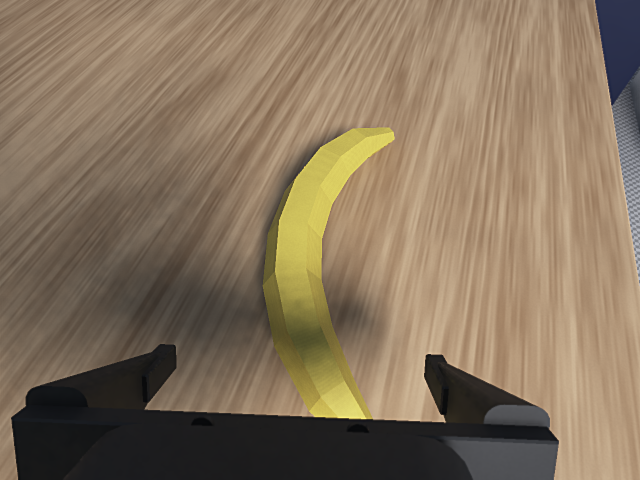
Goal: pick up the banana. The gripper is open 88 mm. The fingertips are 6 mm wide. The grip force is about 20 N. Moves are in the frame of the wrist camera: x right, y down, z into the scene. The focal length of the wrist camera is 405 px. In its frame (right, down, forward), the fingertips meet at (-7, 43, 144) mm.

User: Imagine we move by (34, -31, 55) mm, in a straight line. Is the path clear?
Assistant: No.
